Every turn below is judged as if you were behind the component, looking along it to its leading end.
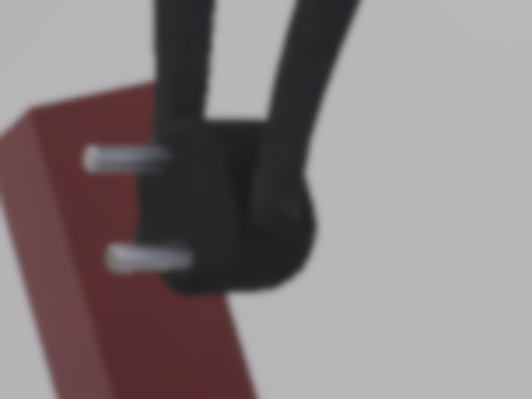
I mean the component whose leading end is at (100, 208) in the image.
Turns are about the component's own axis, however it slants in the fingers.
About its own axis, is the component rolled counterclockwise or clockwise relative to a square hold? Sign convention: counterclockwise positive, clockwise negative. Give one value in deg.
-12.7

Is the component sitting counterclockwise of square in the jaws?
No
